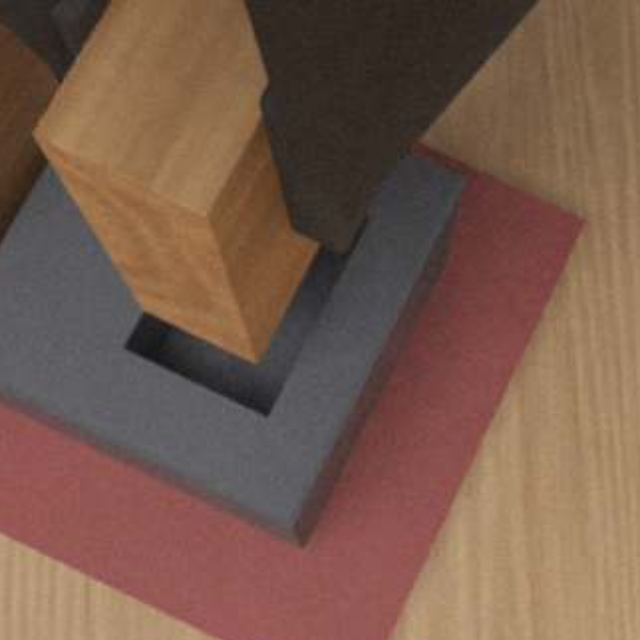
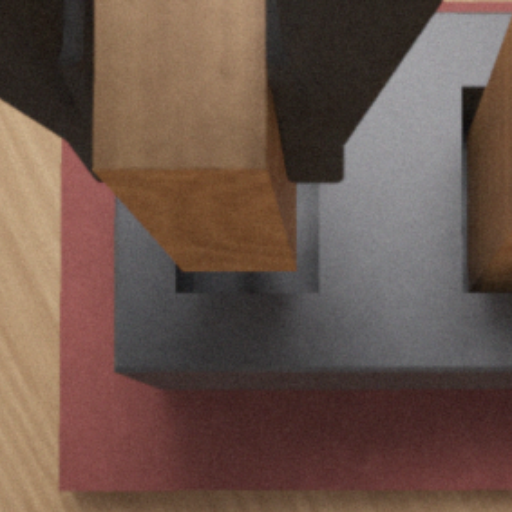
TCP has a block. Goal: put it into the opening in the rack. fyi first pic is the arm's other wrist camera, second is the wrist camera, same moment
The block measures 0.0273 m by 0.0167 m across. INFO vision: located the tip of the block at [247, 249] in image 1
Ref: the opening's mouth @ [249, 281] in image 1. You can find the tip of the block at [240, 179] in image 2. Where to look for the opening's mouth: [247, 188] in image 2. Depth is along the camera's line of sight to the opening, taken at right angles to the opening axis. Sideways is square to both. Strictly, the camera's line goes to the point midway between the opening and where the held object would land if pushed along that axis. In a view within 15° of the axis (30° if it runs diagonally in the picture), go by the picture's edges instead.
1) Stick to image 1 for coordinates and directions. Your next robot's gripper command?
It's lined up and straight, so guide it straight in.
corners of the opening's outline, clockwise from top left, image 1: [231, 151], [371, 217], [267, 417], [122, 348]
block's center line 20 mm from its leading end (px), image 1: [229, 182]
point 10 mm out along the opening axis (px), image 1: [241, 255]
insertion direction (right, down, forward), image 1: [-0.05, 0.16, 0.99]
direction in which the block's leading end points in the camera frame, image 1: [-0.05, 0.16, 0.99]
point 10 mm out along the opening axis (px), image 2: [239, 168]
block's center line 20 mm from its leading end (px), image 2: [220, 130]
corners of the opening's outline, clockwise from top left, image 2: [176, 84], [319, 85], [319, 293], [175, 293]
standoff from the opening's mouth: 9.0 mm
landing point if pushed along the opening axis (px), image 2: [246, 197]
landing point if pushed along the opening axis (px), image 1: [254, 273]
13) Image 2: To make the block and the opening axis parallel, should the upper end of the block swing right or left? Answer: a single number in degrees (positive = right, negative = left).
0
